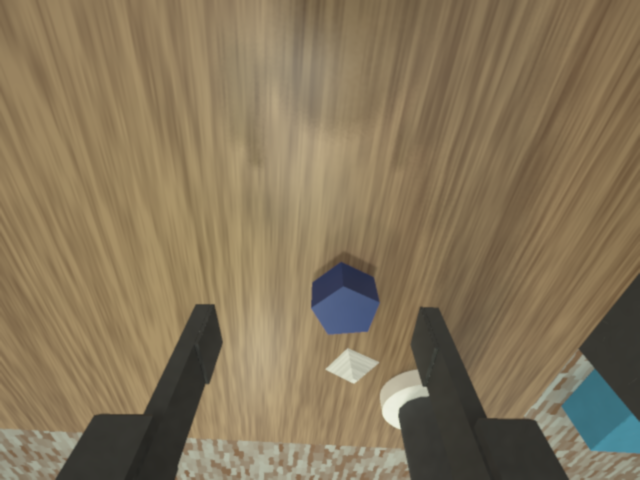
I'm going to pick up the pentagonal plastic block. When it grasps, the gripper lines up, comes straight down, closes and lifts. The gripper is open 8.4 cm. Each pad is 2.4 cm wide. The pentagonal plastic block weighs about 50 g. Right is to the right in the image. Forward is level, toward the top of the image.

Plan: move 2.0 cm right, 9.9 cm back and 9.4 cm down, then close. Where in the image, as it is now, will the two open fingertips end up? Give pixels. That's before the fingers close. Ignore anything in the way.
(292, 321) and (391, 323)

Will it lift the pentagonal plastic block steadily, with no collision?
Yes.

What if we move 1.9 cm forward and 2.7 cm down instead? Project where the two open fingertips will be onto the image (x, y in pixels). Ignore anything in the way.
(228, 252) and (406, 255)

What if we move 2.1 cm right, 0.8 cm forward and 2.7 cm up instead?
(254, 365) and (498, 368)

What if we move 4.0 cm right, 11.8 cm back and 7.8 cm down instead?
(316, 351) and (415, 353)

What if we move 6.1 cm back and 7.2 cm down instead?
(260, 307) and (376, 309)
